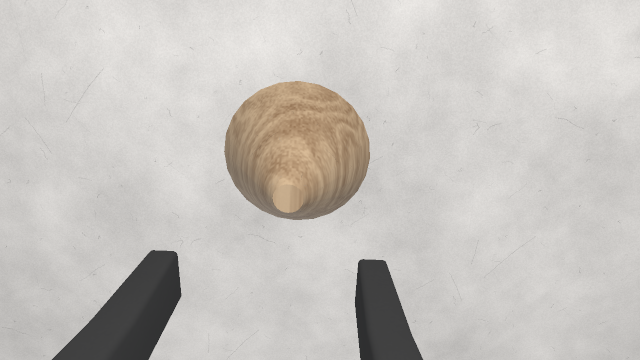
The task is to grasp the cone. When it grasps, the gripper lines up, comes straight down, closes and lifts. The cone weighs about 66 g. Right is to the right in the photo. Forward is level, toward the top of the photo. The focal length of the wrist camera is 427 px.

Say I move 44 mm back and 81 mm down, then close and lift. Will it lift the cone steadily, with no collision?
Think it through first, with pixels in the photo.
Open fingertips: (241, 258) and (344, 262)
Their height above the table: 32 mm
Way in: clear.
Between the pads: nothing. They close 17 mm to the side of it.
Answer: No.

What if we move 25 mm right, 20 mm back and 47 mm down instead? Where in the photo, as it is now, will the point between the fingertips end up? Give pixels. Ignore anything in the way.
(346, 255)

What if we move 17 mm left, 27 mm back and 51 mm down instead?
(246, 263)

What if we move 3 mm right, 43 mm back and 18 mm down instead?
(287, 347)

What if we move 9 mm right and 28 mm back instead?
(301, 355)

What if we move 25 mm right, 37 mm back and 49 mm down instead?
(344, 286)

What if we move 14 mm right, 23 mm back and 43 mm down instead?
(319, 265)

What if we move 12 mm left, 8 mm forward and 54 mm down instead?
(254, 185)

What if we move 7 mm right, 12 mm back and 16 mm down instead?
(295, 283)
